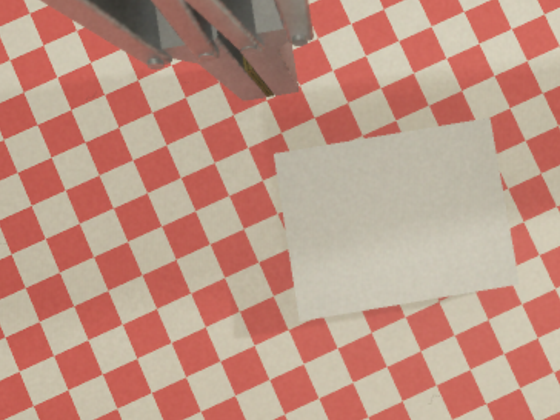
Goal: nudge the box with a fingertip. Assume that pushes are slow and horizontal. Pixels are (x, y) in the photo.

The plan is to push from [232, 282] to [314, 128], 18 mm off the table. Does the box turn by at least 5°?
Yes.
